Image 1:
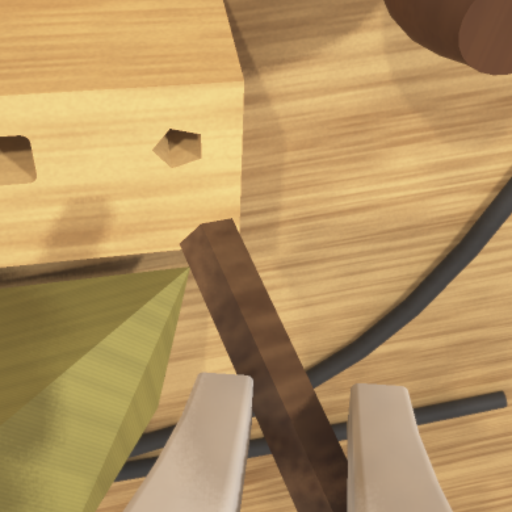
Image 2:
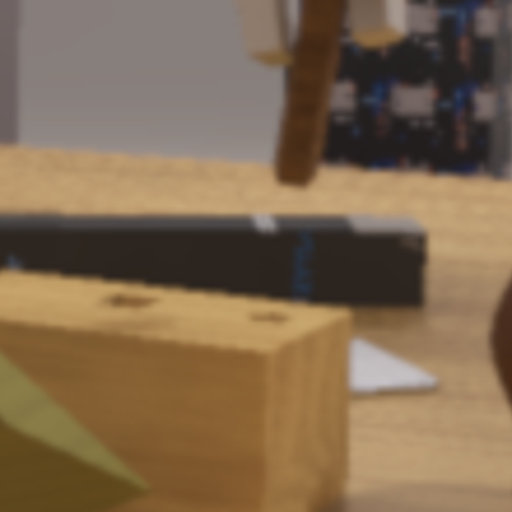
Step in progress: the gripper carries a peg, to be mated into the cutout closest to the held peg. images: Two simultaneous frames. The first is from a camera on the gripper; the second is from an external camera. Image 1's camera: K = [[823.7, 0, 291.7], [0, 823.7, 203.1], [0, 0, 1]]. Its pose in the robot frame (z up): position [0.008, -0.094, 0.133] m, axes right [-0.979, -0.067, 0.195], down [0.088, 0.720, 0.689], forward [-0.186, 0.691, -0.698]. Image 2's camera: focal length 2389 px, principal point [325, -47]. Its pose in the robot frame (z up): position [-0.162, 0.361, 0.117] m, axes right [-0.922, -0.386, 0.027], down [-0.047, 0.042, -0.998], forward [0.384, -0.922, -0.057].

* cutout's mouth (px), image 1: [179, 148]
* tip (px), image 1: [207, 234]
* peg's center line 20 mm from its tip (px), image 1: [268, 365]
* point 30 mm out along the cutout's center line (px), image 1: [201, 291]
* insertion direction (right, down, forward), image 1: [-0.19, -0.69, 0.70]
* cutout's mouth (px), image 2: [270, 317]
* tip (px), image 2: [293, 177]
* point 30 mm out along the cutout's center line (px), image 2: [274, 143]
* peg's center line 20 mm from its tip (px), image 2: [311, 76]
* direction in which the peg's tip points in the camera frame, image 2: [-0.16, 0.89, 0.44]
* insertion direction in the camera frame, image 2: [-0.03, 1.00, 0.06]
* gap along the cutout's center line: 24 mm
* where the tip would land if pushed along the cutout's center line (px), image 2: [289, 314]
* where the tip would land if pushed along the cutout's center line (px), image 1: [189, 125]
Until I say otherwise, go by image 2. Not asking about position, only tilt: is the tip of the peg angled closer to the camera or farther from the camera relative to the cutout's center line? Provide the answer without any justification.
farther
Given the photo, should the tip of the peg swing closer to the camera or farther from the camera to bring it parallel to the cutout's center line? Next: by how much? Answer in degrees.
23° closer
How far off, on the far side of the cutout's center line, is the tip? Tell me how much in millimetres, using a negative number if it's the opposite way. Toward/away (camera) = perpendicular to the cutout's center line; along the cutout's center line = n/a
3
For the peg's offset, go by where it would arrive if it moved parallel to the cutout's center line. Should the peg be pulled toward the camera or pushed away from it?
pulled
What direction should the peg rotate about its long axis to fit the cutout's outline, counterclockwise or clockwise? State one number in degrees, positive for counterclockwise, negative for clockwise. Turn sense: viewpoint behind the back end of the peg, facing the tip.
0
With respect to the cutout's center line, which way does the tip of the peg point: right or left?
left
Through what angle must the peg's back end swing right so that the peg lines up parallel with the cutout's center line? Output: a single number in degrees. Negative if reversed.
-7
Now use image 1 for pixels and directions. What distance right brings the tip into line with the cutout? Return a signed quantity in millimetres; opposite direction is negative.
-2
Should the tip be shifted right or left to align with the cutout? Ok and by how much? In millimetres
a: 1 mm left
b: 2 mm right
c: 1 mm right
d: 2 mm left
d
